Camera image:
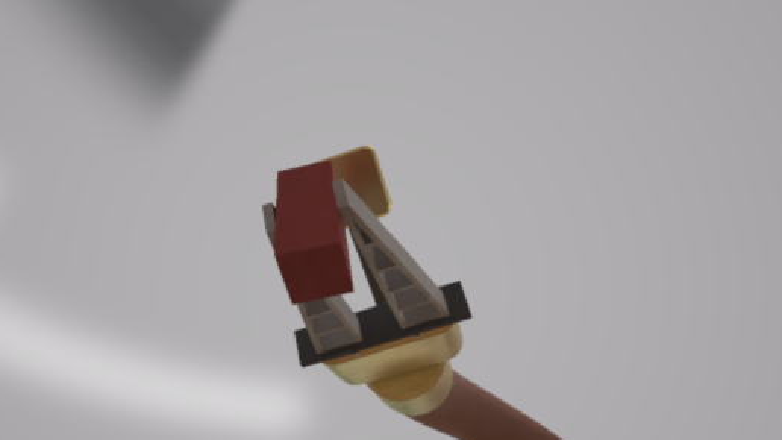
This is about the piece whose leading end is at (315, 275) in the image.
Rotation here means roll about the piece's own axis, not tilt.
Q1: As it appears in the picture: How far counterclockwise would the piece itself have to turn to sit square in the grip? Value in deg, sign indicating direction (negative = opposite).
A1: 7

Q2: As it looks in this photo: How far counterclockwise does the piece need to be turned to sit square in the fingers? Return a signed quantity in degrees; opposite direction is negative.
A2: 7
